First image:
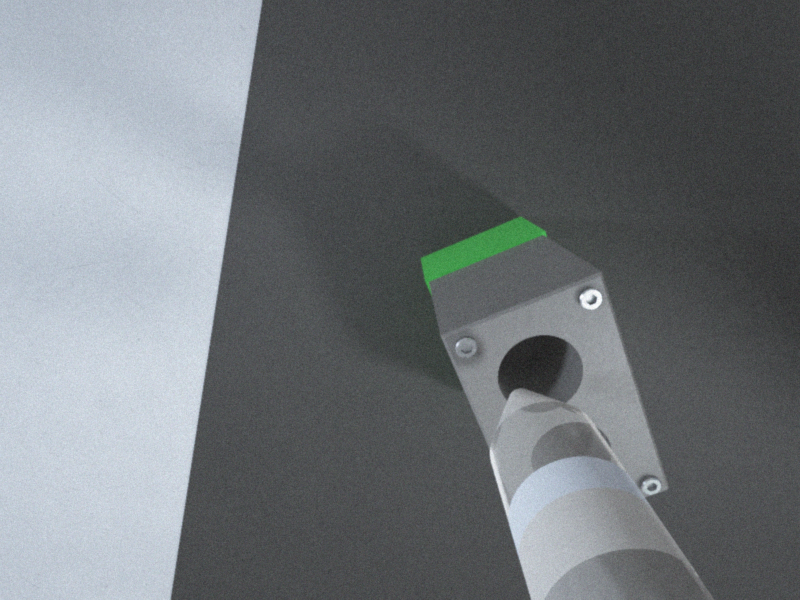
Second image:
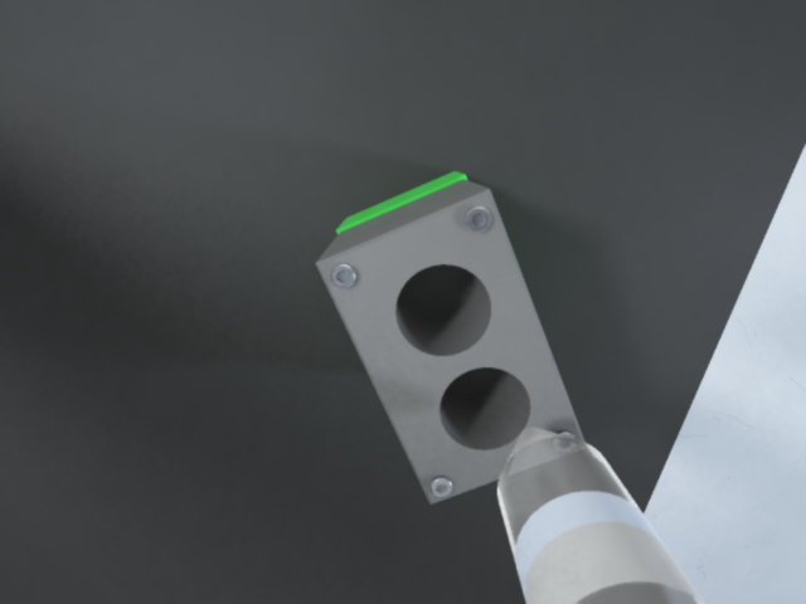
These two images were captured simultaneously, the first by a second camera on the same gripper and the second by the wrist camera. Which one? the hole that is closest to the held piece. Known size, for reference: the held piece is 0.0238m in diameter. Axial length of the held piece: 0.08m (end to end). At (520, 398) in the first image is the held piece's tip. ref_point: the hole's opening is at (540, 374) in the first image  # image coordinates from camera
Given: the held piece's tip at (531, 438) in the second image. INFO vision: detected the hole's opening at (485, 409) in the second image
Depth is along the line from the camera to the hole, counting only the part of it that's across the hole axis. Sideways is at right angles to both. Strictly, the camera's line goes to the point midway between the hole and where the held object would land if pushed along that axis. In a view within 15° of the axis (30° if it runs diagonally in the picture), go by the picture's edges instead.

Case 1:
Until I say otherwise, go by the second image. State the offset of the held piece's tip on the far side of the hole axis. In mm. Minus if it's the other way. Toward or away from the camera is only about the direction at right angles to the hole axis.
+3.8
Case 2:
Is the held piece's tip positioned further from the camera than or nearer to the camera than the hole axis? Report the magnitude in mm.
further, 3.8 mm
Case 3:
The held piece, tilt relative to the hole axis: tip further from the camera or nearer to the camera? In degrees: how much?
further, 1.6°
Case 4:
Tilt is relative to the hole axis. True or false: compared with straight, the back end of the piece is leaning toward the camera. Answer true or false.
true
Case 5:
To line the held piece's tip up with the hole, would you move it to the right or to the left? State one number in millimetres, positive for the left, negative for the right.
+8.4
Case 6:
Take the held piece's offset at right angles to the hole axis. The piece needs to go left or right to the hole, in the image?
Left
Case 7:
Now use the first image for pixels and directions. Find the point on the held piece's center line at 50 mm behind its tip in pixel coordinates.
(594, 556)
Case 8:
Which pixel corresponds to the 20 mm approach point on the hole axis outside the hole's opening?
(562, 410)
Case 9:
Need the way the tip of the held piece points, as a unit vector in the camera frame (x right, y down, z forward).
[-0.03, -0.32, 0.95]
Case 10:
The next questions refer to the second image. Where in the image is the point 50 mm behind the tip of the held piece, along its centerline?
(605, 597)
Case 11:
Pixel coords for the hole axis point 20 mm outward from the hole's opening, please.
(498, 449)
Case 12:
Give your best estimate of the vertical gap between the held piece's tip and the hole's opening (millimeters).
14.4 mm
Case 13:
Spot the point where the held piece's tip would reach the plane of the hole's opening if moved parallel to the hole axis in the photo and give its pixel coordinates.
(519, 410)
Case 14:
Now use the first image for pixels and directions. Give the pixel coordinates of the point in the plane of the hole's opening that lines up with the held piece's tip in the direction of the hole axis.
(508, 373)
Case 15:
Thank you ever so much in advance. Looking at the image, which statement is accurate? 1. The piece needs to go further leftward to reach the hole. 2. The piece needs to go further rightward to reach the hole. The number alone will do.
2
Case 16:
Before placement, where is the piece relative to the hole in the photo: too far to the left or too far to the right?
It's too far to the left.
